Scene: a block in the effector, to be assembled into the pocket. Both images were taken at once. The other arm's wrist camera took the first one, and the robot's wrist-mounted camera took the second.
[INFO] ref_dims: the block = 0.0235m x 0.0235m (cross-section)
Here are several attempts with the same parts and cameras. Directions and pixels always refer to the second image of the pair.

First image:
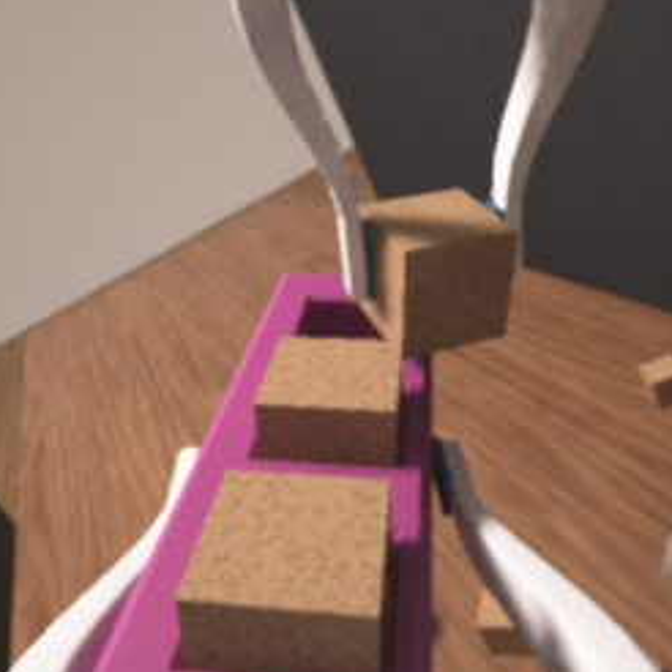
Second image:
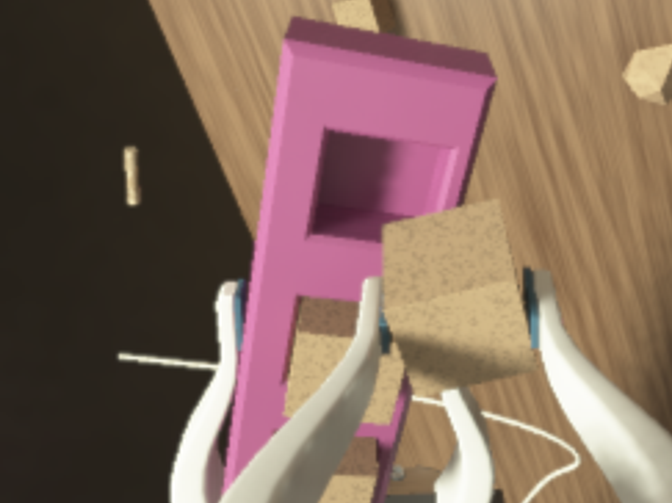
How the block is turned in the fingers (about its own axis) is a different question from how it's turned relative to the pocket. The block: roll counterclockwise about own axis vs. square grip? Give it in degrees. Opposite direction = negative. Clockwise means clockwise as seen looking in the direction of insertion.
11
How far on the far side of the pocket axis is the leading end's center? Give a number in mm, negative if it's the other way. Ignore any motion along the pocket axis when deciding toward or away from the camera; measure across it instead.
13
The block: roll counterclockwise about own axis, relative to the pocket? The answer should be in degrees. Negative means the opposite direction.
26
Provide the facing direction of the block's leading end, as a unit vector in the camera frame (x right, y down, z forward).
[-0.10, -0.52, 0.85]

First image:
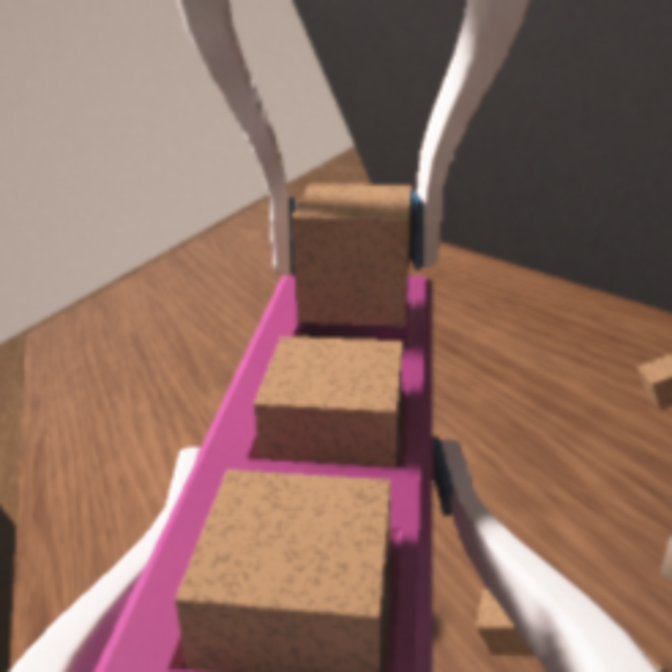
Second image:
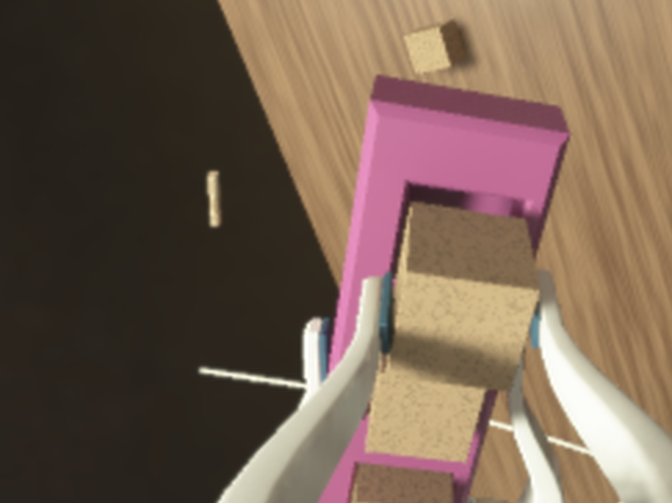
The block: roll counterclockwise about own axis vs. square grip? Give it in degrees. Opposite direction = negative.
-13
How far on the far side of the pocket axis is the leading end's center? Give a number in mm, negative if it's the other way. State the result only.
0
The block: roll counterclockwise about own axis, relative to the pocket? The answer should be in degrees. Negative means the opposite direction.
0
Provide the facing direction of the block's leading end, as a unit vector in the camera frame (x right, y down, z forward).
[-0.04, -0.42, 0.90]

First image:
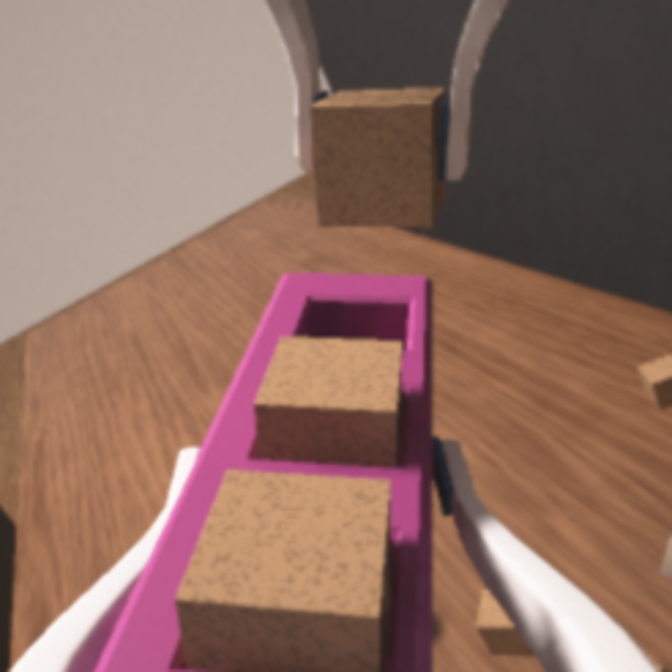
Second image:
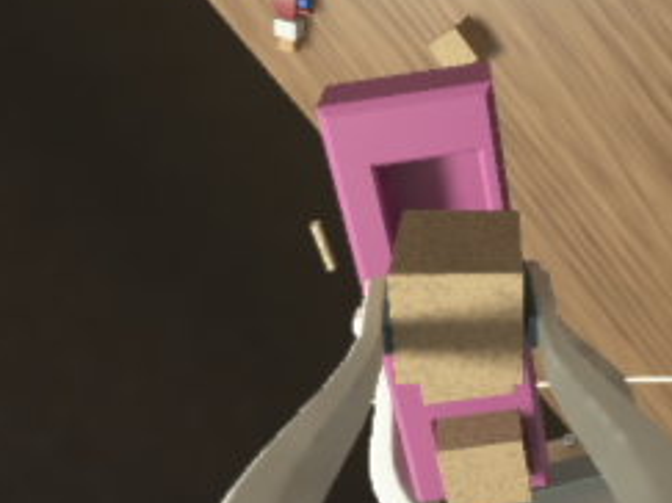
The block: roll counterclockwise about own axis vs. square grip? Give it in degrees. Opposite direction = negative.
0
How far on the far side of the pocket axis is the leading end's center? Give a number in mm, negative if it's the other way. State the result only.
-2
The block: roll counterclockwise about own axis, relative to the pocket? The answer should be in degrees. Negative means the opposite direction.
-7
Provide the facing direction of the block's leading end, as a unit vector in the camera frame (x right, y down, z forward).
[0.03, -0.38, 0.93]

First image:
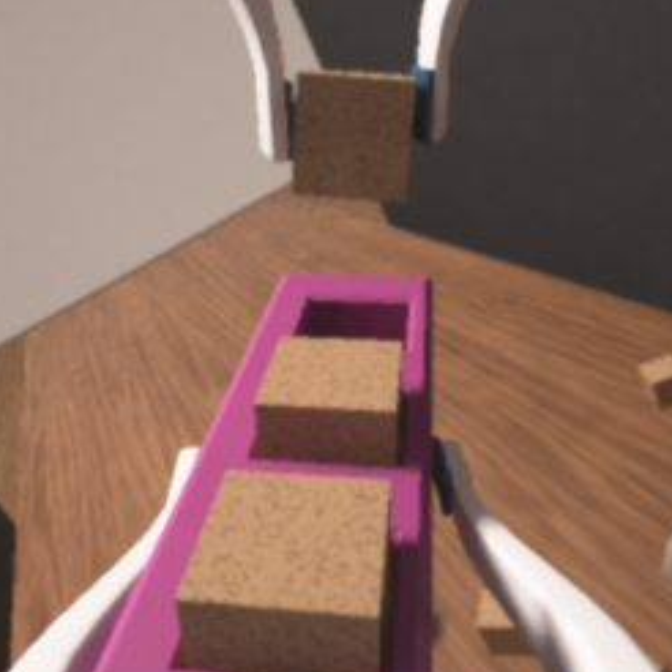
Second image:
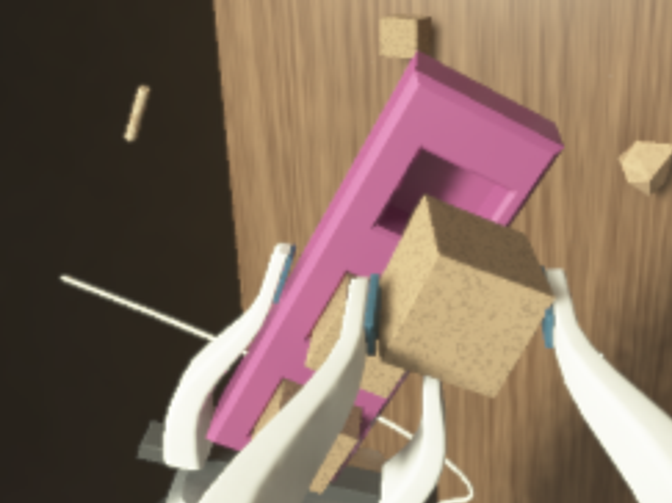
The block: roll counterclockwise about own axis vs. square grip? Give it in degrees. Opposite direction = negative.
-29
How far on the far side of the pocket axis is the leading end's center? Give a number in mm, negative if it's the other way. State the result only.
-6
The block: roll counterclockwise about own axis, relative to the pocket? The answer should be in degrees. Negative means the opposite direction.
2
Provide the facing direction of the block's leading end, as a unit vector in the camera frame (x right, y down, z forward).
[-0.16, -0.36, 0.92]
